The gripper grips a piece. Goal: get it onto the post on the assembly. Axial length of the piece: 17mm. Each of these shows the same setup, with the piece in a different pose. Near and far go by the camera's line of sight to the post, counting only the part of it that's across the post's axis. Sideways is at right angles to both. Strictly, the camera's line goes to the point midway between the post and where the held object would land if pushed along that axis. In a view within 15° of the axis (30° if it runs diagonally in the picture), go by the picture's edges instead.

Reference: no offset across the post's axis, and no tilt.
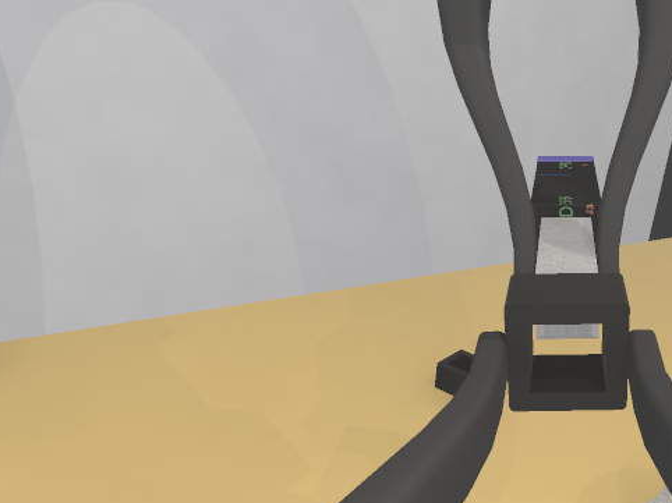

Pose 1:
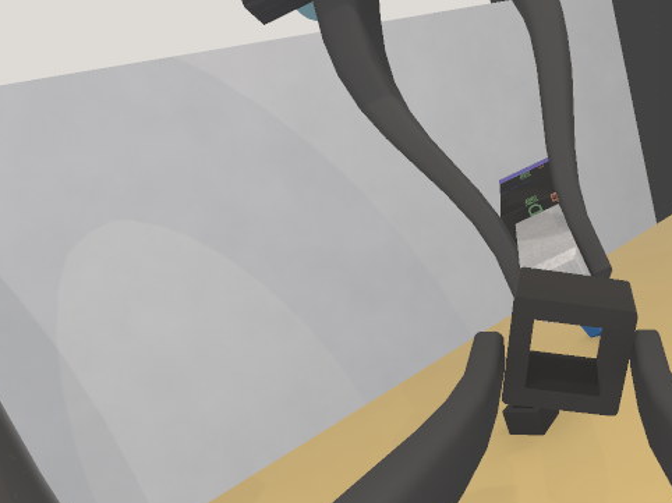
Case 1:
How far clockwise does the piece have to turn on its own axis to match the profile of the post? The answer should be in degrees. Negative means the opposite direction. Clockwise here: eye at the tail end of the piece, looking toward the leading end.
-33
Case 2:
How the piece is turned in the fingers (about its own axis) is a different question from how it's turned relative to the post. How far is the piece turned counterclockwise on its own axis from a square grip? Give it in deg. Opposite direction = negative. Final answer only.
-9
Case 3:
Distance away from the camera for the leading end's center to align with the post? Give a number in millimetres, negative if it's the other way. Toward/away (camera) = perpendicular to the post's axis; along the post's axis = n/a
-4
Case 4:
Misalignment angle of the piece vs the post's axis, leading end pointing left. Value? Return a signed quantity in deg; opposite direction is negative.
-6
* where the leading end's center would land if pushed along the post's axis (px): [562, 304]

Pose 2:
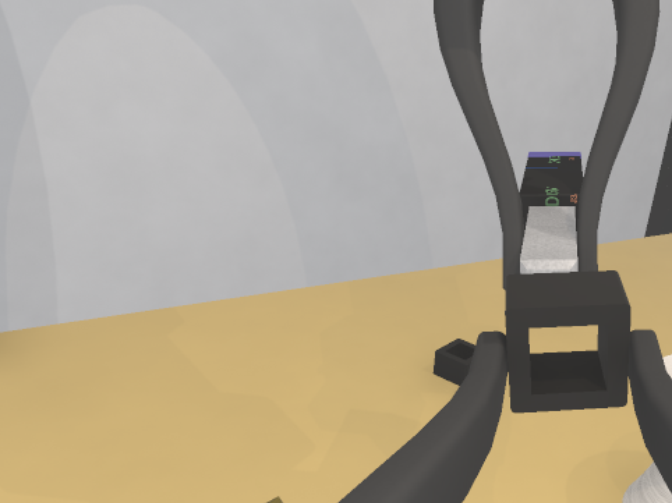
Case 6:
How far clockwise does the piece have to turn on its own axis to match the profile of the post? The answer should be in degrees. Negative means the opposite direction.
0
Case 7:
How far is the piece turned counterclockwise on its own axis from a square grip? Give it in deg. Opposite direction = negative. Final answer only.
0
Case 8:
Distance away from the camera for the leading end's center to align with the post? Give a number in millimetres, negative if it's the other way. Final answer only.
3
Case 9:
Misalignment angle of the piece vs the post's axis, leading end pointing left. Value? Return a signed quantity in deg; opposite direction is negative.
4
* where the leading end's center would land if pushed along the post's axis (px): [563, 280]

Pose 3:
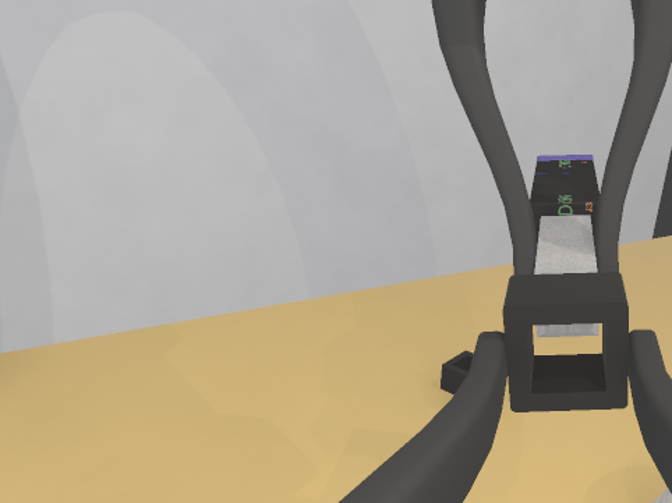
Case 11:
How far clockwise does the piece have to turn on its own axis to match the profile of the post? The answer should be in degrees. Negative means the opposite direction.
0
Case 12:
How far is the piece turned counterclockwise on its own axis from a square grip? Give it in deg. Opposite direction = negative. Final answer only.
1
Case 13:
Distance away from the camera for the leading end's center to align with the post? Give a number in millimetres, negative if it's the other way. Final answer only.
0
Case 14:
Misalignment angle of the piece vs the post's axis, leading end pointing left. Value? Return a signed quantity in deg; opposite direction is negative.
0
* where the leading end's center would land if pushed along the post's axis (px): [567, 313]

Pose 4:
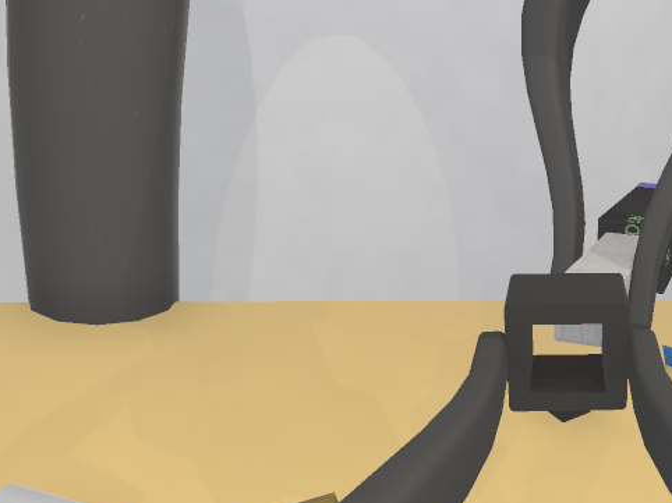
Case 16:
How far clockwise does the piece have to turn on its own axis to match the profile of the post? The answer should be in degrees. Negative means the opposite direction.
2
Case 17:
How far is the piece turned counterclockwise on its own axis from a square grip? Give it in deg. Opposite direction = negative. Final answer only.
0
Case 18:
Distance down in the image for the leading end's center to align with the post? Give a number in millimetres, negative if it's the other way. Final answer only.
0
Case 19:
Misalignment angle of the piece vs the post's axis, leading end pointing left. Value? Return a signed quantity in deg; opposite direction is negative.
17
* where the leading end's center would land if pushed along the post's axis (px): [572, 317]

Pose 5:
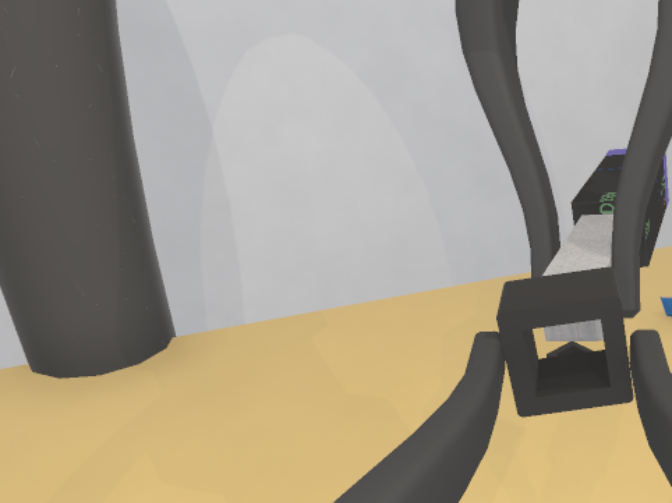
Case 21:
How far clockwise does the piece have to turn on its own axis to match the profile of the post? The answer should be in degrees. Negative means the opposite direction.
1
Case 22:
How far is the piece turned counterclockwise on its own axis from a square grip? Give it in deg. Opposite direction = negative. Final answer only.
8
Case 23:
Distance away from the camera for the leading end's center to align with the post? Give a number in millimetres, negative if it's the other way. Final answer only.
0
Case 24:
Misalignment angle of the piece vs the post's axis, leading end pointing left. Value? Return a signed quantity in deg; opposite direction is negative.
11
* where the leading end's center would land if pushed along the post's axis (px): [570, 317]
